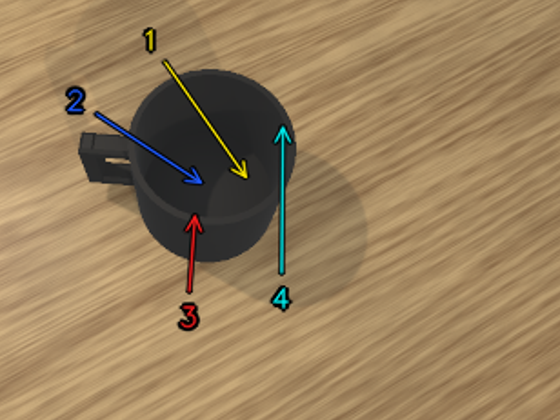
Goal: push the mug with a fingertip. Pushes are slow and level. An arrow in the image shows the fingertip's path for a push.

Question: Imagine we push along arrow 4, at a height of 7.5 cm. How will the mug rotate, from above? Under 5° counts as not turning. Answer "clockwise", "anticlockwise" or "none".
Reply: anticlockwise
